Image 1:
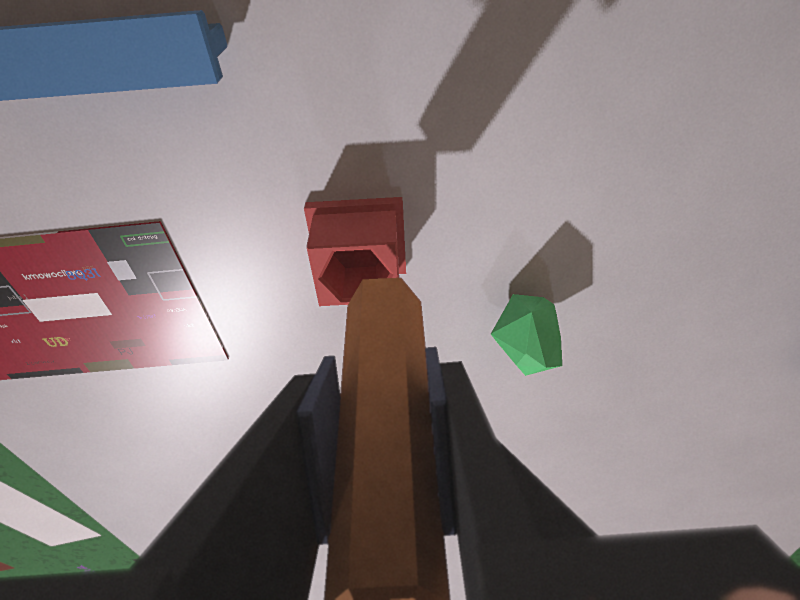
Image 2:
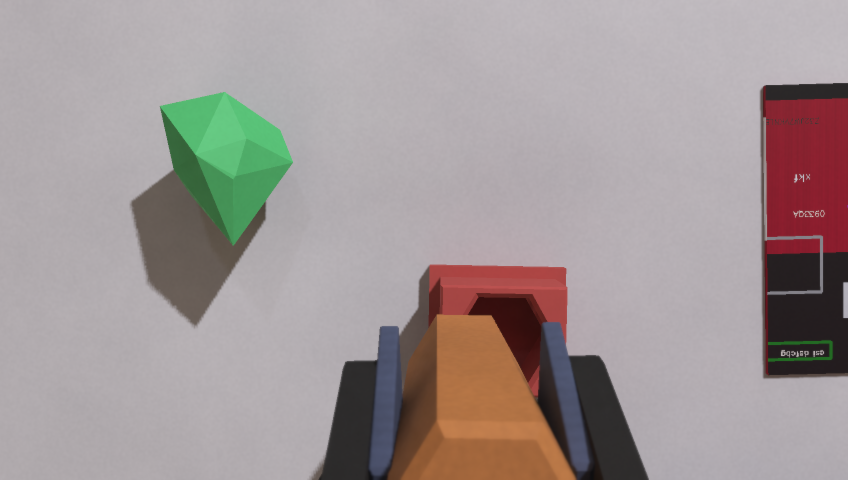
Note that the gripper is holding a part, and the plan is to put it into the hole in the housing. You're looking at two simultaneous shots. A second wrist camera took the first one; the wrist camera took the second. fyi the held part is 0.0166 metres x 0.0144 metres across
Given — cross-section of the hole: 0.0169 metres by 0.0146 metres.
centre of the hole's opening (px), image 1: [355, 276]
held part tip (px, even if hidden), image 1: [384, 300]
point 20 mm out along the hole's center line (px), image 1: [352, 334]
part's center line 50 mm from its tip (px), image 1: [386, 525]
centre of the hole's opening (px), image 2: [503, 341]
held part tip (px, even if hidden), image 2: [462, 360]
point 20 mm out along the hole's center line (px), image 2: [514, 366]
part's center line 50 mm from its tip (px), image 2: [480, 468]
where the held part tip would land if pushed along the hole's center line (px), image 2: [460, 348]
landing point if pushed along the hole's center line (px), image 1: [384, 271]
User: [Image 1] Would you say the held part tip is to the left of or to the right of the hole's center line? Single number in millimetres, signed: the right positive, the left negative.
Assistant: 6.8
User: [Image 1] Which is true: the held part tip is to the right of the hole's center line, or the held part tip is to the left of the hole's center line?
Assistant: right
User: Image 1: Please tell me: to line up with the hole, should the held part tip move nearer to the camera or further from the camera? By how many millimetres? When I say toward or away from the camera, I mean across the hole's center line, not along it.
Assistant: further, 1.9 mm
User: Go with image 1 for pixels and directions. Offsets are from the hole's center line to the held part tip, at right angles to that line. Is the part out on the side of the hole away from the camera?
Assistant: No
